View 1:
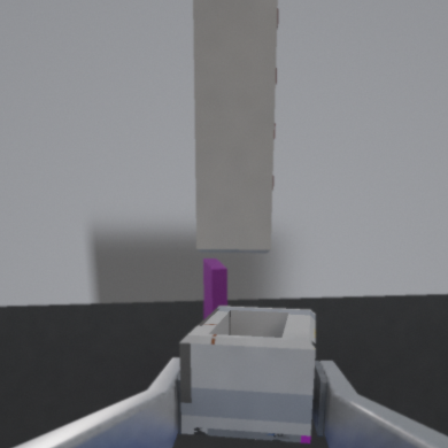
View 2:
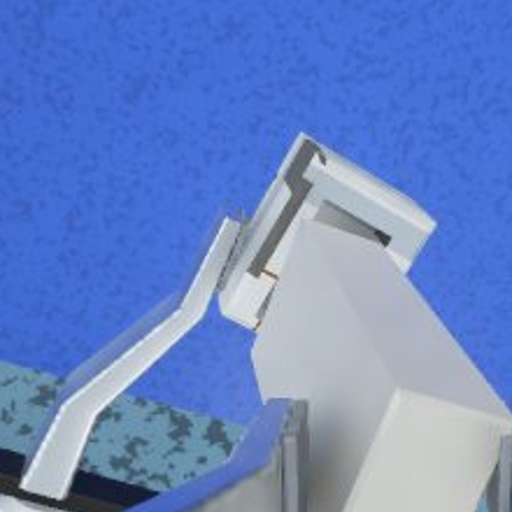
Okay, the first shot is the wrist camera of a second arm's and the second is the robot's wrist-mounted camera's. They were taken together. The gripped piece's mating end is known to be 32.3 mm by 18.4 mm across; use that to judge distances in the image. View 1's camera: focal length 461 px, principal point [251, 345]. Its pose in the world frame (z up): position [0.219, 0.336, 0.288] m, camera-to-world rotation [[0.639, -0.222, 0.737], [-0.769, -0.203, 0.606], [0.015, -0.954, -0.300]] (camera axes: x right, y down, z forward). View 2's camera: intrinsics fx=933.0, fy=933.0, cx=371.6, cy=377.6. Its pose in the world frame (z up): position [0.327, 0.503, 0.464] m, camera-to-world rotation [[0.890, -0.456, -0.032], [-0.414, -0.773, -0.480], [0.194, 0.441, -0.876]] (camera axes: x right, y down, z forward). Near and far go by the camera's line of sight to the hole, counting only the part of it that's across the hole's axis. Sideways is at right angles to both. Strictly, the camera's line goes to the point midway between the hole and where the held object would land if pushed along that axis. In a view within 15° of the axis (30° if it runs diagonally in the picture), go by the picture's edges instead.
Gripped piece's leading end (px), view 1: [233, 248]
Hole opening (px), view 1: [253, 322]
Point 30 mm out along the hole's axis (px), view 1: [255, 215]
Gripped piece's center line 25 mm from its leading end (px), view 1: [233, 153]
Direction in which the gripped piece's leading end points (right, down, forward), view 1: [-0.02, 0.96, 0.27]
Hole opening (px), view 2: [323, 277]
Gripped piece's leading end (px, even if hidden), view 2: [314, 297]
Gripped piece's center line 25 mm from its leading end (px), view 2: [334, 340]
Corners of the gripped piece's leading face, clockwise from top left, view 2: [303, 220], [375, 245], [324, 369], [255, 349]
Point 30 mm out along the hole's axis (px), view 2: [346, 321]
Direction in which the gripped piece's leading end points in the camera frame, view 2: [-0.21, -0.41, 0.89]
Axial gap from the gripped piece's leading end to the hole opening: 21.0 mm
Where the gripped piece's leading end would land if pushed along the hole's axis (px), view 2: [300, 268]
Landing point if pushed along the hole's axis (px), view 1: [232, 321]

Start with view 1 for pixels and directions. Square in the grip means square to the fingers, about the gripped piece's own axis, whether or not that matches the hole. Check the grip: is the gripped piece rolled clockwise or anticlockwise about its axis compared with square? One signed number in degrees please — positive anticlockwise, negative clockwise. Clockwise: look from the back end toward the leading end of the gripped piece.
-23

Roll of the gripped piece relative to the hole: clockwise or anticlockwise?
Anticlockwise

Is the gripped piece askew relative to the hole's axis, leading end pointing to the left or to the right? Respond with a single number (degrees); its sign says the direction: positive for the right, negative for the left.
0

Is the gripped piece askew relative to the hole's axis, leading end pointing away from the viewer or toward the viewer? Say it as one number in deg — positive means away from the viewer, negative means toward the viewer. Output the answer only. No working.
0

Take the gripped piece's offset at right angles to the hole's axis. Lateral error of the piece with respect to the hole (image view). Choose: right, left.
Left

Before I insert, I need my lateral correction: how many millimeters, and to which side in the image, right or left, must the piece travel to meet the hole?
6.0 mm, right
